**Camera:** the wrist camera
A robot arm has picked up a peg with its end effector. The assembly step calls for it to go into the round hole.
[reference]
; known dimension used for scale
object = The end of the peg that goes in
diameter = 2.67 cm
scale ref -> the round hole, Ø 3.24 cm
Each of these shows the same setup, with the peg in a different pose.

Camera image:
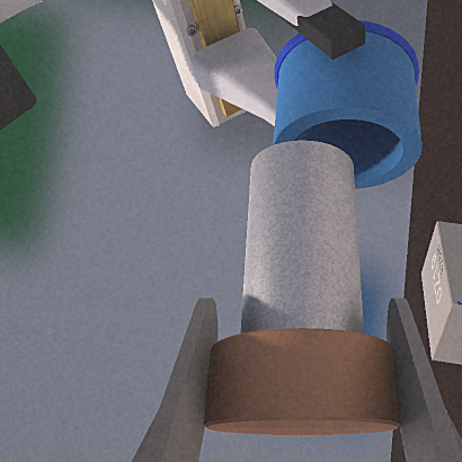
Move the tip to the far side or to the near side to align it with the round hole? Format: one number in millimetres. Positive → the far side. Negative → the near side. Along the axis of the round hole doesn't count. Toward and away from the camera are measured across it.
+11
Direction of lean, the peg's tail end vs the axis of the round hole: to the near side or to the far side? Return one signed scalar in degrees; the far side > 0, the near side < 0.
0
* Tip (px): (302, 169)
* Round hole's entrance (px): (346, 153)
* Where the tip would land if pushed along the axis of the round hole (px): (304, 130)

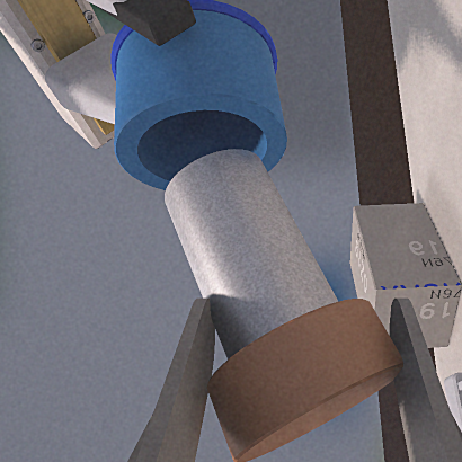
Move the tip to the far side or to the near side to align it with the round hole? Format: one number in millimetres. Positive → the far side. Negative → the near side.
-5
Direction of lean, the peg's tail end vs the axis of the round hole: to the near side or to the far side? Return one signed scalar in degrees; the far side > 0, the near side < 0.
-3
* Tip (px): (215, 184)
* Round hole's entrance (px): (204, 151)
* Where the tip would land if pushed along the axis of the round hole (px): (213, 162)

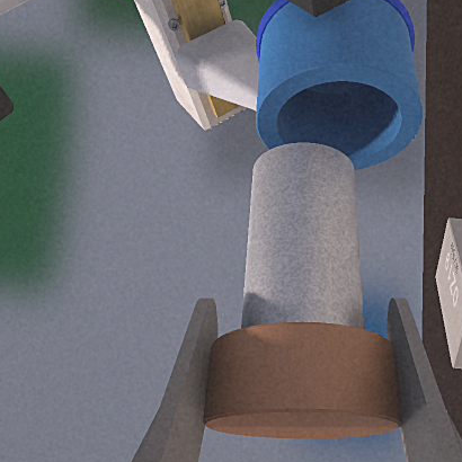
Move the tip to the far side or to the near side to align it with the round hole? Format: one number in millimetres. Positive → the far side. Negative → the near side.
-8
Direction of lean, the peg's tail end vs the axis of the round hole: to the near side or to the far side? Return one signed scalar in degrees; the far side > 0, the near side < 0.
0
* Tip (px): (303, 173)
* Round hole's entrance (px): (338, 125)
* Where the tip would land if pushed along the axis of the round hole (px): (303, 145)

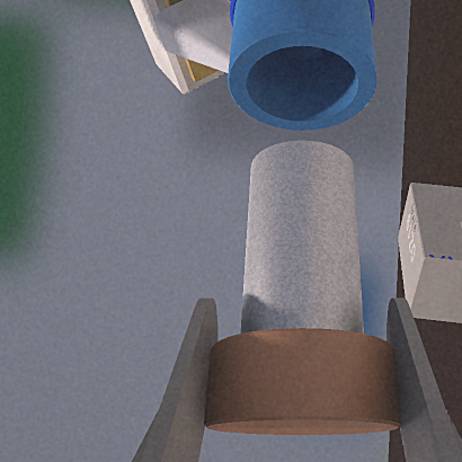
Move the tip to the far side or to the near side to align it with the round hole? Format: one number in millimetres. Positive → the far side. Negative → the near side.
0
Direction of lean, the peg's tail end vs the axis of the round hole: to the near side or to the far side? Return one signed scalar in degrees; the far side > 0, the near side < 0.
0
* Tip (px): (302, 169)
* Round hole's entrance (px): (302, 87)
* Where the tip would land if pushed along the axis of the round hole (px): (302, 87)

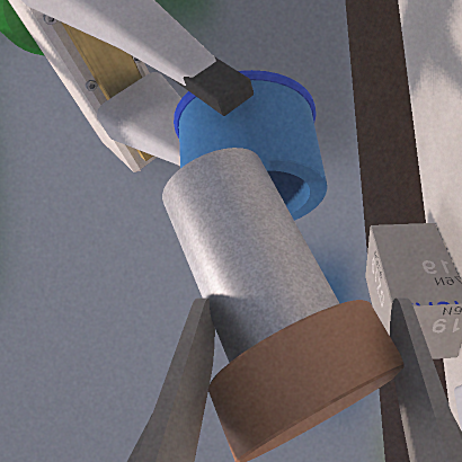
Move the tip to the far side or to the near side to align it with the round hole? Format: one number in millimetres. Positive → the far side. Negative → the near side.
+20
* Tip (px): (213, 182)
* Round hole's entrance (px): (256, 199)
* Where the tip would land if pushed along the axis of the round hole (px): (212, 168)

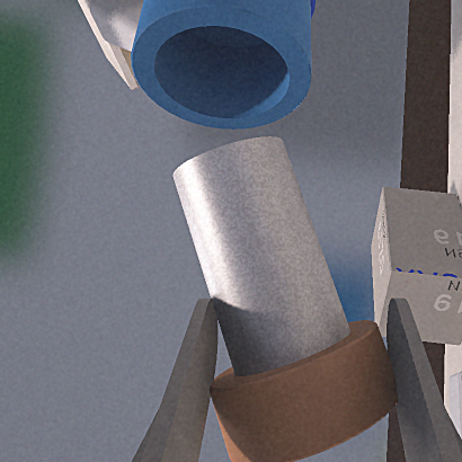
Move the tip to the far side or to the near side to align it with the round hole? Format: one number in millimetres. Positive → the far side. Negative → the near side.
-6
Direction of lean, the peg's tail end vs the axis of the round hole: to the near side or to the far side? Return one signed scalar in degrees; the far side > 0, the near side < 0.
+17
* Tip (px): (229, 159)
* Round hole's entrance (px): (222, 77)
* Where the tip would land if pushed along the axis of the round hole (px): (235, 95)

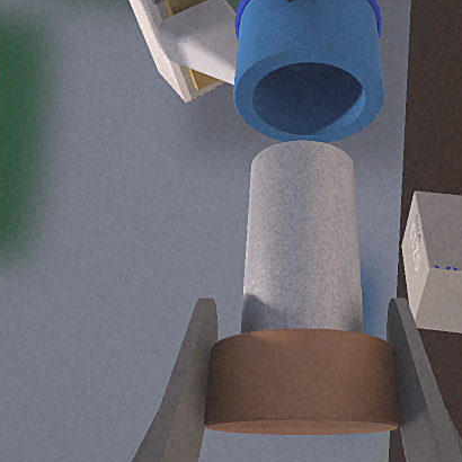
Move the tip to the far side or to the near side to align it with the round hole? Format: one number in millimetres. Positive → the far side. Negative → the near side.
+1
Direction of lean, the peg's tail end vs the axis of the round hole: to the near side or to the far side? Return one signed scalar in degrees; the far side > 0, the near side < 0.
0
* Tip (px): (302, 169)
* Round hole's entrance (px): (308, 102)
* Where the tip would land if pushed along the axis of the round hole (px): (302, 100)

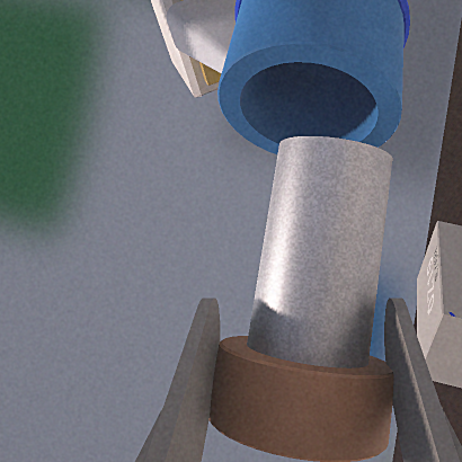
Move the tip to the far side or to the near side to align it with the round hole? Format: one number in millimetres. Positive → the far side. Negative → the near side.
-5
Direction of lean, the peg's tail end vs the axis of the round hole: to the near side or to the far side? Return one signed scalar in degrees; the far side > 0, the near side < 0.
+21
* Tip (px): (335, 153)
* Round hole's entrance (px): (308, 112)
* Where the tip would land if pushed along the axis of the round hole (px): (338, 128)
